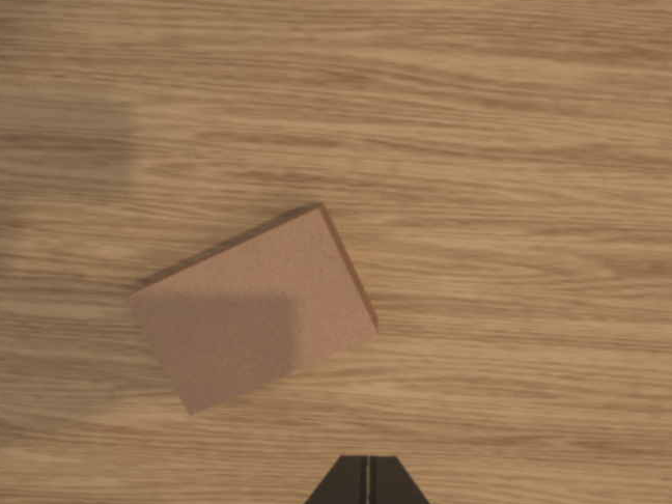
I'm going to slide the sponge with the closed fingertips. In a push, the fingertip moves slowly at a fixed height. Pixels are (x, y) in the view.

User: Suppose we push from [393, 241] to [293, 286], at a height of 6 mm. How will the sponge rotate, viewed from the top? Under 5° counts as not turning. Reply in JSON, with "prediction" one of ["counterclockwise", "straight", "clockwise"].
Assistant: {"prediction": "straight"}
